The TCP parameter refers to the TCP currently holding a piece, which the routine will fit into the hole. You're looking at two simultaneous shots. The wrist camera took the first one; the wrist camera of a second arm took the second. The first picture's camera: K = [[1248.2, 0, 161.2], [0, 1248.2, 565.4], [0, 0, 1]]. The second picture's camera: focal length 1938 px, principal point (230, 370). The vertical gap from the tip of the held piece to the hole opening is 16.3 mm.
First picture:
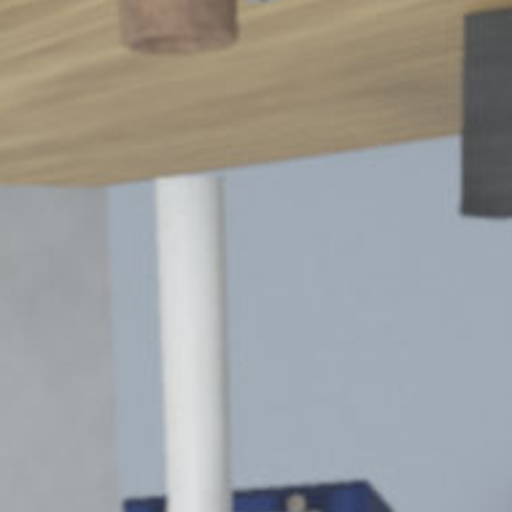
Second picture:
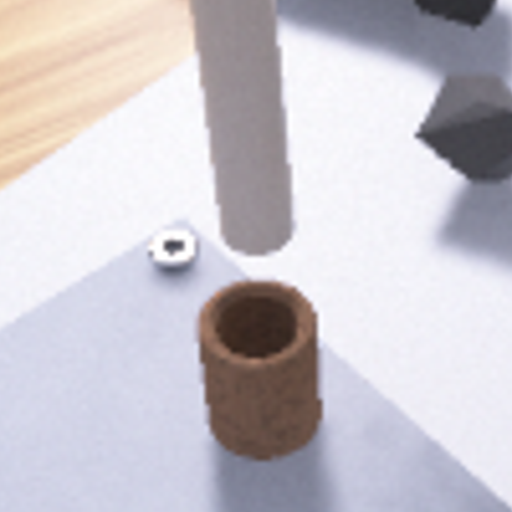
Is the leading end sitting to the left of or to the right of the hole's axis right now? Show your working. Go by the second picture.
Leading end at (257, 227), hole at (256, 321)
Gap along the axis ≈ 16.3 mm
Pushed straight in, it lands at (265, 318)
Its miss has a component of 8.9 px right
Scale that way ≈ 8.18 px/mm
Offset = 8.9 / 8.18 = 1.1 mm
Final answer: Right
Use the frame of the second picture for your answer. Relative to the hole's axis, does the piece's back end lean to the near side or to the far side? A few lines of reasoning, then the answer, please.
If it were straight, the piece would be seen about 43° from end-on
It's seen about 41° from end-on
Its back end leans 43 - 41 = 2° to the near side, so its leading end points to the far side
Final answer: Near side
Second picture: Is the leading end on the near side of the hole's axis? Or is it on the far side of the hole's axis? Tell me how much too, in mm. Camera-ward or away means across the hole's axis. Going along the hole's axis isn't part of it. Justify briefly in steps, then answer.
The second picture: leading end at (257, 227), hole at (256, 321)
The first picture: leading end at (190, 177), hole at (179, 44)
Let g be the gap along the axis, d the offset away from the second picture's camera, and s the offset to the right in the second picture
s ≈ 1.1 mm
In the second picture it looks 10.9 mm out along the axis: 0.65 g + 0.76 d = 10.9
In the first picture it looks 15.9 mm out along the axis: 0.98 g - 0.16 d - 0.08 s = 15.9
Solving: g = 16.4 mm, d = 0.3 mm
Final answer: Far side, 0.3 mm
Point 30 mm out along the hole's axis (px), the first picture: (186, 286)
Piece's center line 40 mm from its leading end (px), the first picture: (199, 481)
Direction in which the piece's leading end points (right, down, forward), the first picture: [-0.04, -0.96, -0.27]
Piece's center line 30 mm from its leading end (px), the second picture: (236, 39)
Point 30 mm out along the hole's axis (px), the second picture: (241, 144)
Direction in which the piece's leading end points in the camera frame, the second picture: [0.08, 0.59, 0.80]
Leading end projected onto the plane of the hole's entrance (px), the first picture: (186, 42)
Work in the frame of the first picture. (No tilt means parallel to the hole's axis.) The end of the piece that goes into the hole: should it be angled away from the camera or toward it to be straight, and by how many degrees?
Away from the camera, 3°
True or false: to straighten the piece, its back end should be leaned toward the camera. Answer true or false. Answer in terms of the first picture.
true
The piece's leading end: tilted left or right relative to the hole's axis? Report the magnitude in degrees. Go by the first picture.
0°
